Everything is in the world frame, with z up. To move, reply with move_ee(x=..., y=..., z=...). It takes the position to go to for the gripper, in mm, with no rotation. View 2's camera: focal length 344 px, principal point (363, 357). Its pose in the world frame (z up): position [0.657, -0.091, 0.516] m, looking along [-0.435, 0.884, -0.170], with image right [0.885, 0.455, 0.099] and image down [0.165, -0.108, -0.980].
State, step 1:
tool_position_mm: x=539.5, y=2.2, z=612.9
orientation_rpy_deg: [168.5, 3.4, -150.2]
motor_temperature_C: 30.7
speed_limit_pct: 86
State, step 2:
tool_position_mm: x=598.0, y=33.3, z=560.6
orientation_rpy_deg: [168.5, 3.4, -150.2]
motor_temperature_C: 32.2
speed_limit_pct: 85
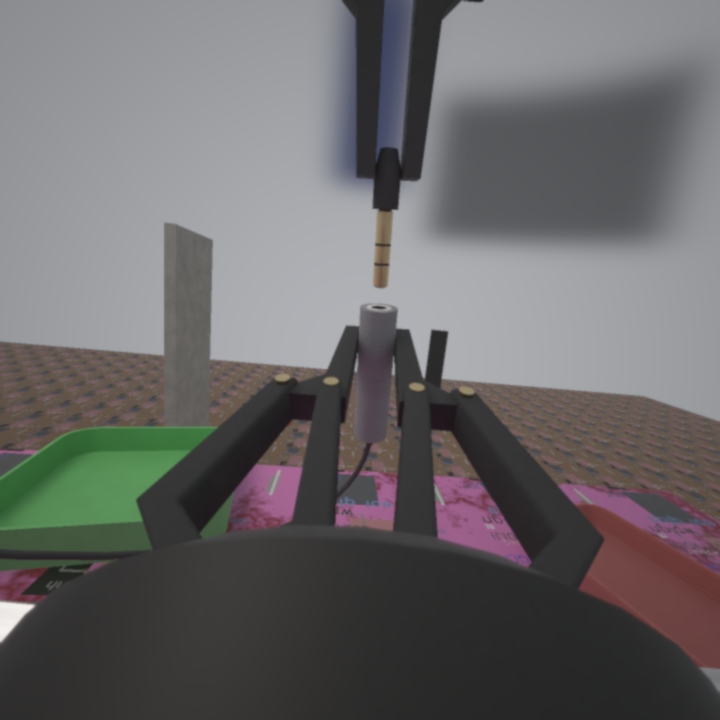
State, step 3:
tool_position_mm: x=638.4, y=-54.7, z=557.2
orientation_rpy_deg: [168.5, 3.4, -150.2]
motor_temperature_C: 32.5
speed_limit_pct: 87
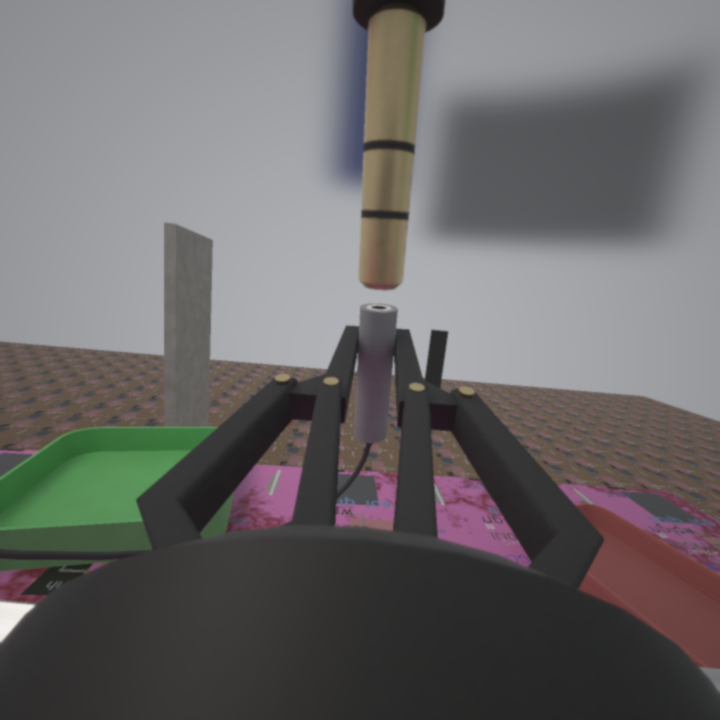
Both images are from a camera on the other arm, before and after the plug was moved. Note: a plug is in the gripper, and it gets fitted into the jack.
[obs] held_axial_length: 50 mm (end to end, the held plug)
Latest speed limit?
87%
